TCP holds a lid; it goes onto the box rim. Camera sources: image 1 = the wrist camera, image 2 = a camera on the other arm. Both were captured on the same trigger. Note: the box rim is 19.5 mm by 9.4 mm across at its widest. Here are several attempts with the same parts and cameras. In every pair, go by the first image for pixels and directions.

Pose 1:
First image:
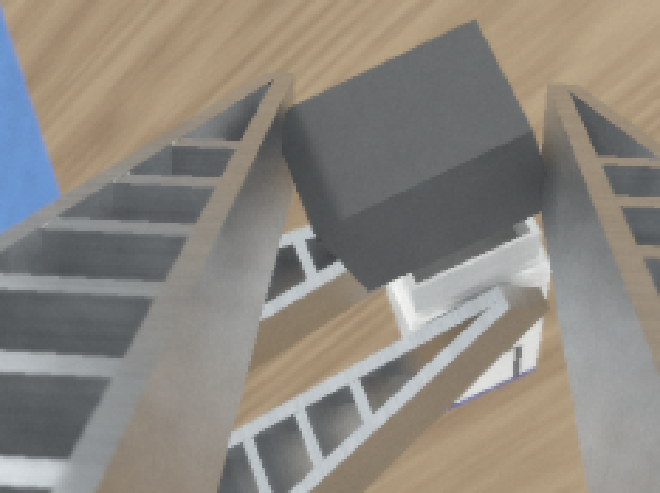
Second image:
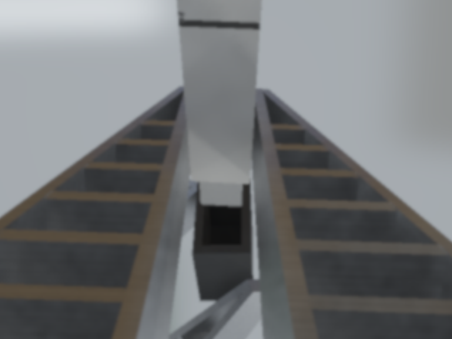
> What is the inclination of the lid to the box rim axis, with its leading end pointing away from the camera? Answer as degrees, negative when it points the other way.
-1.1
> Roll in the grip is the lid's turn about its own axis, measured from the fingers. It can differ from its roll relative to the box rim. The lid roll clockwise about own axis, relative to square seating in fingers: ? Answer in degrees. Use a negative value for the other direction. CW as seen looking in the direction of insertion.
-24.8
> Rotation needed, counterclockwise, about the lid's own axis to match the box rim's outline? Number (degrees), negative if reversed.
2.2
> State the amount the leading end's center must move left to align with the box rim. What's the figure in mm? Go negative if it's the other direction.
-2
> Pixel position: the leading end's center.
(439, 198)

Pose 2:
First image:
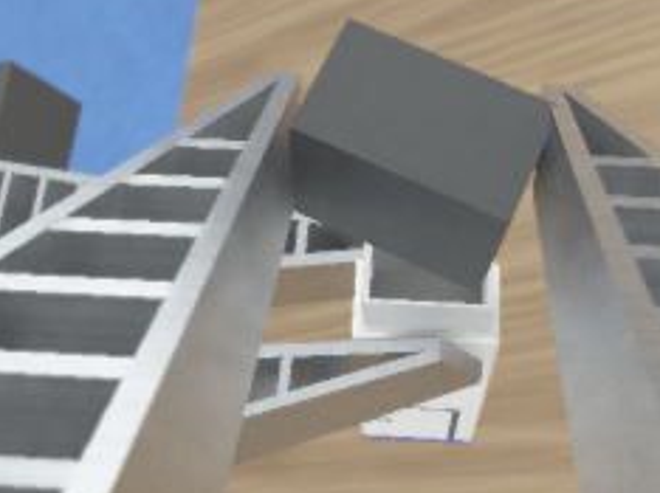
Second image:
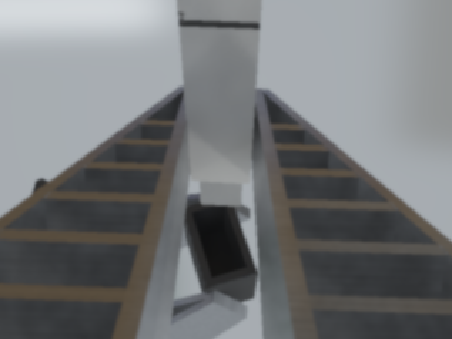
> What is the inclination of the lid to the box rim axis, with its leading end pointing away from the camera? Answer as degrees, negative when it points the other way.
0.2
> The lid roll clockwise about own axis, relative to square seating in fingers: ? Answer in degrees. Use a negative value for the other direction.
21.1
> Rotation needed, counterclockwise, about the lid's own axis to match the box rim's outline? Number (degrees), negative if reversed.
21.0
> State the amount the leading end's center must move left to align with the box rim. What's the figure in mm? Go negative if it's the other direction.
-3
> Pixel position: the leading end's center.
(407, 200)

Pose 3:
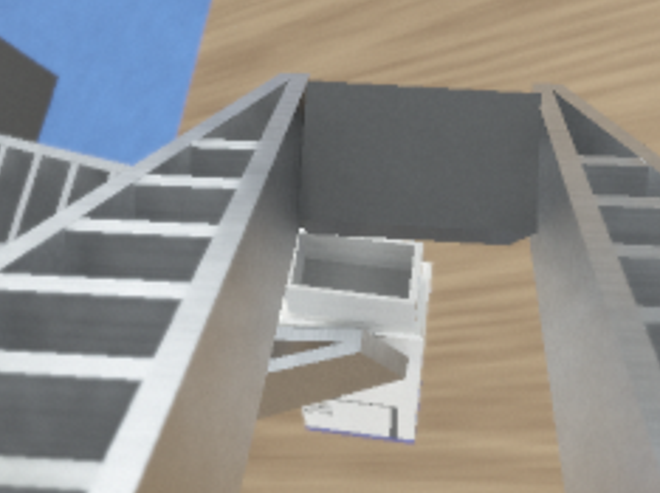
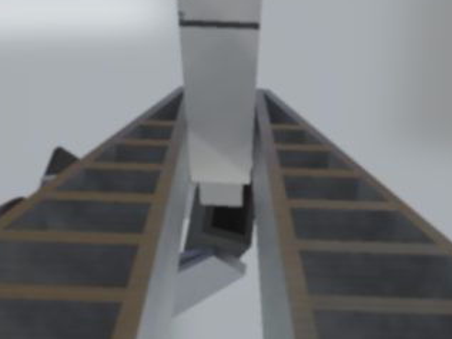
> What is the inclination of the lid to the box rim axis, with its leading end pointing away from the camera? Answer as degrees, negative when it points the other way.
17.9
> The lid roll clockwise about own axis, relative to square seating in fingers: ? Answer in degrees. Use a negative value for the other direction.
0.4
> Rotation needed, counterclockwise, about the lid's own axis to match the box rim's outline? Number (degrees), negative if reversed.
-4.3
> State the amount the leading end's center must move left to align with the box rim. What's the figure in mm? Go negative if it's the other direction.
8
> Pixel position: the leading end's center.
(410, 180)

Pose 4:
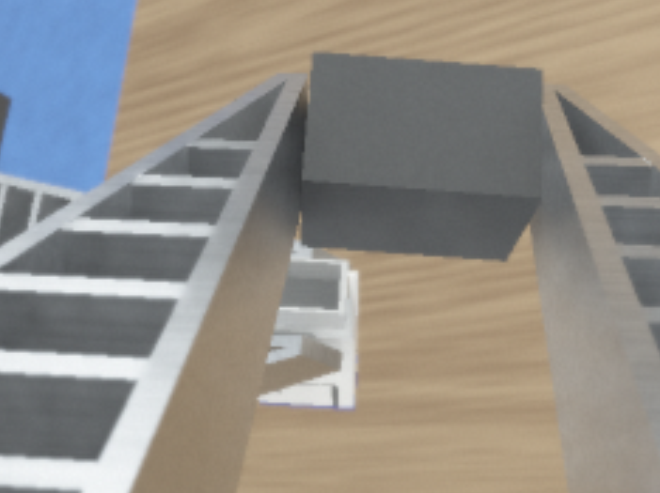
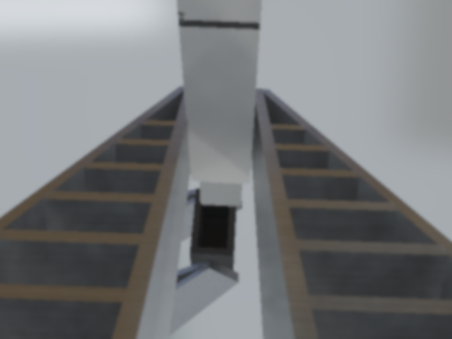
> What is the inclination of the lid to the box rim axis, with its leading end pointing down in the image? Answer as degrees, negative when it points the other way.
-0.1
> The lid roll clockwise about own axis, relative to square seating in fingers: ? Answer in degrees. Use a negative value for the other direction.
0.0
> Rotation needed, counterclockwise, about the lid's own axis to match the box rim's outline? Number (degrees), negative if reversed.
0.0
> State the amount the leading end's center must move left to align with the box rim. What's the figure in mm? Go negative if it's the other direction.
17
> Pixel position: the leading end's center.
(406, 197)

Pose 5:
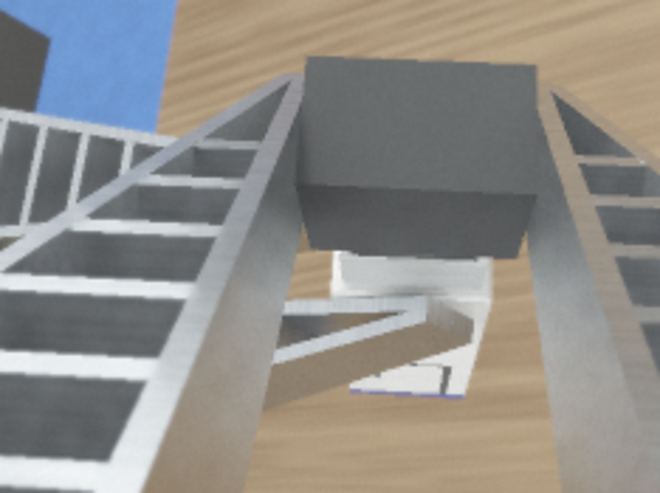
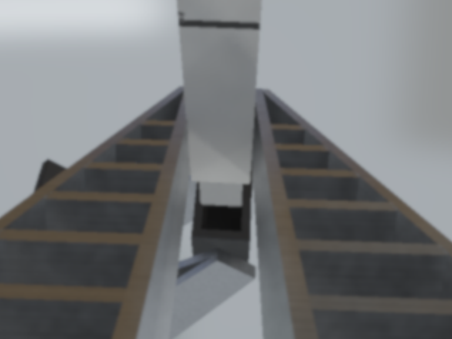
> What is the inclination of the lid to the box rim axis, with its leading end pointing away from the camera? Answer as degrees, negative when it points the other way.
0.0
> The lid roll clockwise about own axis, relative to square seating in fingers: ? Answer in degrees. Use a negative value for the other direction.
0.0
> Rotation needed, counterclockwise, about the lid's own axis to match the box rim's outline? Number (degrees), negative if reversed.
0.0
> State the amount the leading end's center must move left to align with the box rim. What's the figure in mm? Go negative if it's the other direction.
0
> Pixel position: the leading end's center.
(415, 197)
